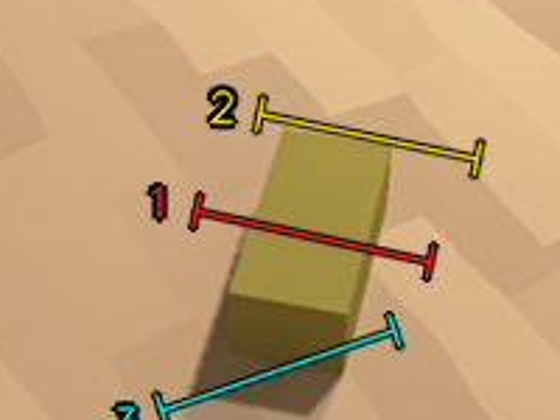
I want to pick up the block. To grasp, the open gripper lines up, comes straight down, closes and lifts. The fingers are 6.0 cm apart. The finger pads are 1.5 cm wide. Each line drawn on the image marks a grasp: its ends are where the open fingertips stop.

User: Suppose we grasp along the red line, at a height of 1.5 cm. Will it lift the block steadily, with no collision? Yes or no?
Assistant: Yes
